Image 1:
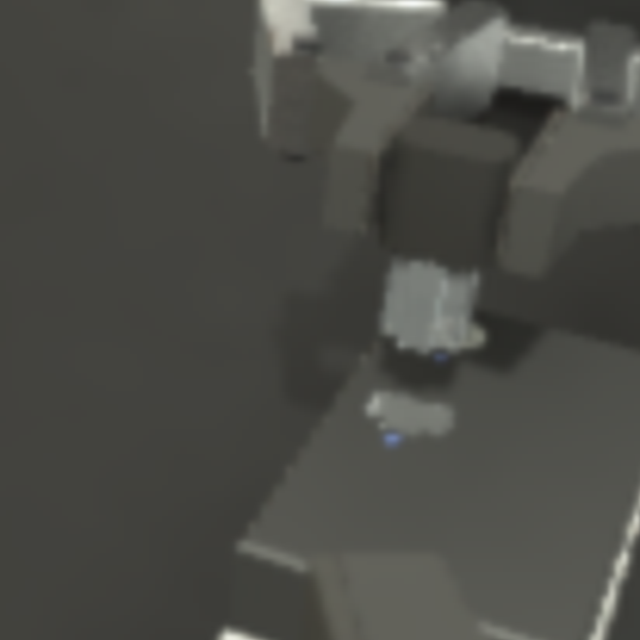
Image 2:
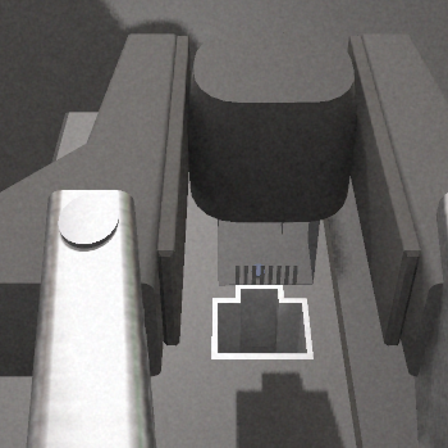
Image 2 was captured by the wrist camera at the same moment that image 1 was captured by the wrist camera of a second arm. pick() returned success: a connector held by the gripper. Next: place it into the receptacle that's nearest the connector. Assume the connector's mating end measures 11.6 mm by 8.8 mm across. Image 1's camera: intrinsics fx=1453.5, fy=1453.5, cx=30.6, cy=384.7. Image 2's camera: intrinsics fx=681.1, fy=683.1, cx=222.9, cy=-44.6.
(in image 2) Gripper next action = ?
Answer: It's lined up and straight, so slide it straight in.

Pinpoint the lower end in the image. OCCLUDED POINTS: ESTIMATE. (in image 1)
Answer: x=423, y=333

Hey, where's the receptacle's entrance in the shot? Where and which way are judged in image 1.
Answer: x=409, y=411

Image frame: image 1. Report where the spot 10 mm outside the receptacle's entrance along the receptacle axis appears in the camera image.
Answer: x=418, y=359

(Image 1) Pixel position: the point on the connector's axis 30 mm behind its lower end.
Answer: x=456, y=153

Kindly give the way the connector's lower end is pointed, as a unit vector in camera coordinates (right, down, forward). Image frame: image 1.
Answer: [0.00, 0.82, 0.57]

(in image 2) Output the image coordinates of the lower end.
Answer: x=264, y=262

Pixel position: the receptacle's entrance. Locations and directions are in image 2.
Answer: x=261, y=327

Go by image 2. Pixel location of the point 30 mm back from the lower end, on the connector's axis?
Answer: x=272, y=82

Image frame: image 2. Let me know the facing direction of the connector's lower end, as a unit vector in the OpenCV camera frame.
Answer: [0.00, 0.85, 0.52]

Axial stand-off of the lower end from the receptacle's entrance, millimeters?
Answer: 14.7 mm

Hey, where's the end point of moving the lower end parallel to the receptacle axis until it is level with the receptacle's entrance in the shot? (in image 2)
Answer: x=261, y=328

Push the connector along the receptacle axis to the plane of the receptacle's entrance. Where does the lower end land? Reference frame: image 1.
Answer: x=409, y=411

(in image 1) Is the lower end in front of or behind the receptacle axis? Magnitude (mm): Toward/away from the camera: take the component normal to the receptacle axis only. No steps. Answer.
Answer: behind, 0.1 mm
